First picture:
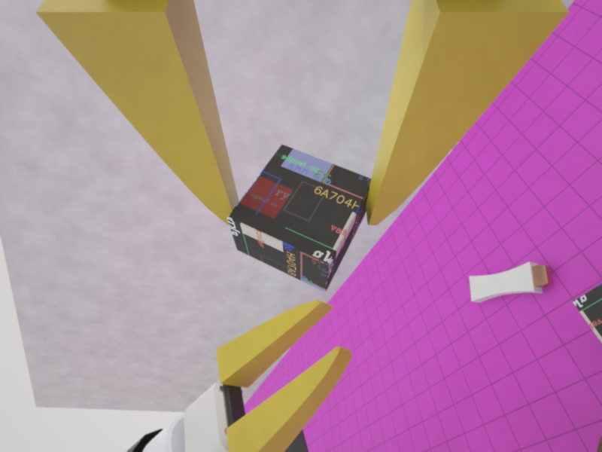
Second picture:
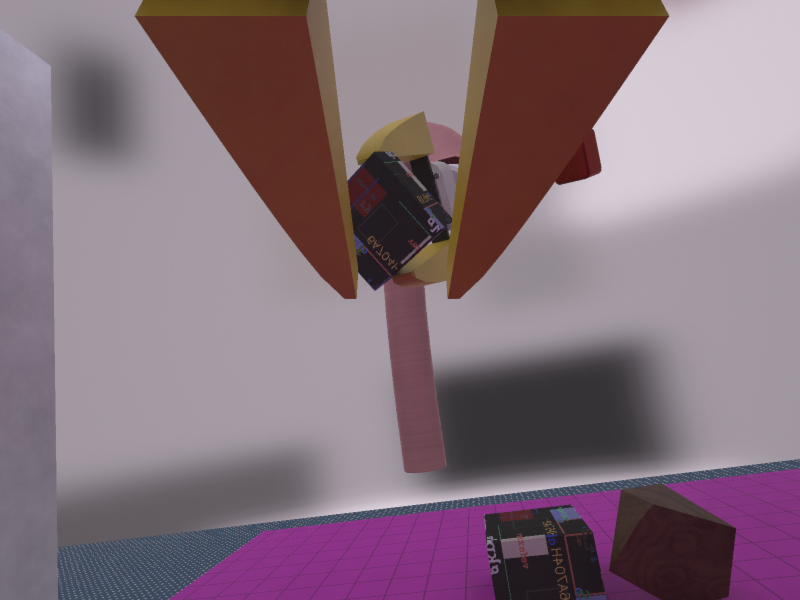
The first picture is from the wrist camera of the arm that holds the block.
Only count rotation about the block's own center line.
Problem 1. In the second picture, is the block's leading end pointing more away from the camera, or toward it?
Toward
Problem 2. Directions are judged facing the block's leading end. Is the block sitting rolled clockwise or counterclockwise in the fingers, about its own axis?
Counterclockwise
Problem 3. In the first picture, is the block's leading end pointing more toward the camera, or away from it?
Away
